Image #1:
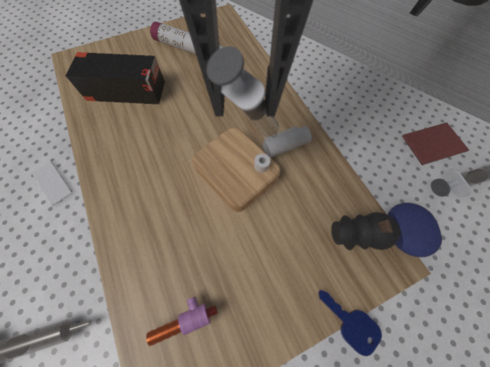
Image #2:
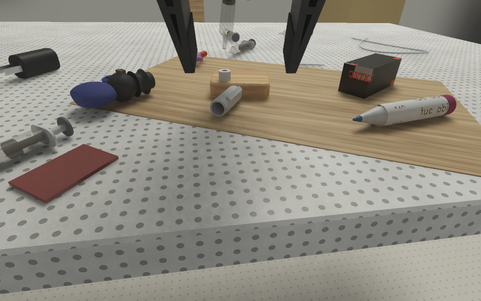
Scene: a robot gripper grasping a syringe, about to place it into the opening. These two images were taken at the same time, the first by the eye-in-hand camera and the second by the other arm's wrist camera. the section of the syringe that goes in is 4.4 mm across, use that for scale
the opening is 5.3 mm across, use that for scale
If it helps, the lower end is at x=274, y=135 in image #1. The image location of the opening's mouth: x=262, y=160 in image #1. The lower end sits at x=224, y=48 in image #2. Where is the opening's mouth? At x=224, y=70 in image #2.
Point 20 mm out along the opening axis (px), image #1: x=264, y=145
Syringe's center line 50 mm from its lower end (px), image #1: x=249, y=100
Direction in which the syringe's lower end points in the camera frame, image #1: [0.36, 0.14, 0.92]
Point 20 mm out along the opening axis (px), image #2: x=224, y=48
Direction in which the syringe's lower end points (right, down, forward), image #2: [-0.10, 0.99, 0.12]
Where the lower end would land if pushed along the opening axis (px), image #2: x=224, y=73
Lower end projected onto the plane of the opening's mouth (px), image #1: x=271, y=152

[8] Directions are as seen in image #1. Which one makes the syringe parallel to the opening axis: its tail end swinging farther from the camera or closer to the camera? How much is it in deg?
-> Farther, 19 deg

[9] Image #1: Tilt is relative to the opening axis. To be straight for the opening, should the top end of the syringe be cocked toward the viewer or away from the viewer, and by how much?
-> Away from the viewer, 19°

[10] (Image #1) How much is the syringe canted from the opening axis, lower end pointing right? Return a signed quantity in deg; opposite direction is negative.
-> +18

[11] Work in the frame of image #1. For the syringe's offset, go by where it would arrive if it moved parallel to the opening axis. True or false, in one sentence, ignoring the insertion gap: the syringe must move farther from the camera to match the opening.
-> False, it must not move farther from the camera.

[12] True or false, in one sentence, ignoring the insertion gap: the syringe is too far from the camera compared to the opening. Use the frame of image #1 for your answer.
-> True, it is too far from the camera.

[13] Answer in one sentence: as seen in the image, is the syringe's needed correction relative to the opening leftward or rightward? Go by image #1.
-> Its needed correction is leftward.
